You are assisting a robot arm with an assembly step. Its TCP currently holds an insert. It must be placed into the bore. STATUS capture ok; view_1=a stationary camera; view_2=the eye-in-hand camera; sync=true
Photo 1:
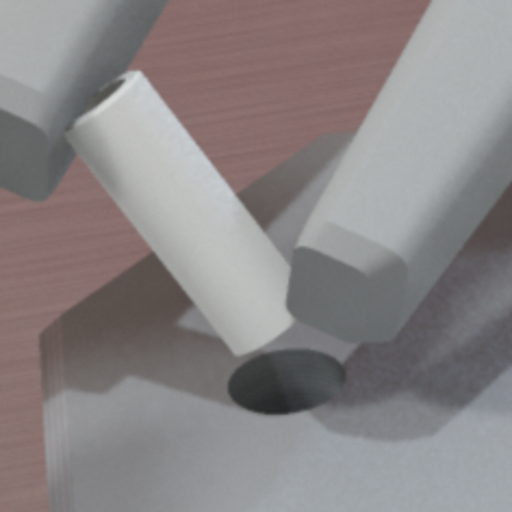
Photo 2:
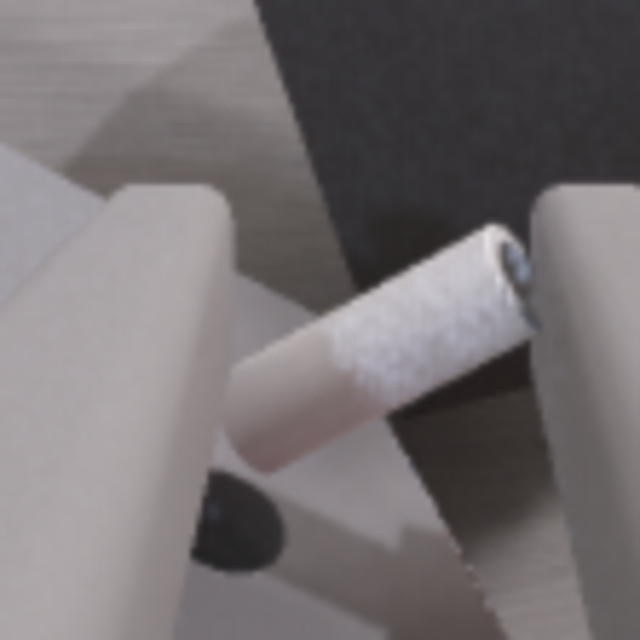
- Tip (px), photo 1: (273, 324)
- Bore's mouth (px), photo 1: (286, 381)
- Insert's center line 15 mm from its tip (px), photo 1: (130, 140)
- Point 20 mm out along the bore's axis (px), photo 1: (247, 117)
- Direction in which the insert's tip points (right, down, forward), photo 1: [0.55, 0.76, 0.35]
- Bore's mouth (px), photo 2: (221, 519)
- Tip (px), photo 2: (248, 422)
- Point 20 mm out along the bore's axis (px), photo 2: (349, 256)
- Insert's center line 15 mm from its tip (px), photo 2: (469, 303)
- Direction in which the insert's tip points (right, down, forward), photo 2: [-0.81, 0.49, 0.32]
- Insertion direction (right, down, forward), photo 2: [-0.37, 0.80, 0.47]
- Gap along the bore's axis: 5.7 mm
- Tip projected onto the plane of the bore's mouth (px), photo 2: (214, 493)
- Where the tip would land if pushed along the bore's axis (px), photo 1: (284, 397)
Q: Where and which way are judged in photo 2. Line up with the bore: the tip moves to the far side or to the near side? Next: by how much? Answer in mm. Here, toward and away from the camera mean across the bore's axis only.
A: Near side, 1.6 mm
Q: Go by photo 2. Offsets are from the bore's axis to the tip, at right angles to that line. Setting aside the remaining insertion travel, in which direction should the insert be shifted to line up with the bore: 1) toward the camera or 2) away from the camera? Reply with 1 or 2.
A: 1
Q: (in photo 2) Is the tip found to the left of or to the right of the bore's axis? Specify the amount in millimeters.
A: Left, 1.0 mm
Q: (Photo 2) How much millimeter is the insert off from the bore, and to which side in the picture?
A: 1.0 mm to the left
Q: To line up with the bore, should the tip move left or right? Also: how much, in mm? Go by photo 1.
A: Right, 0.3 mm
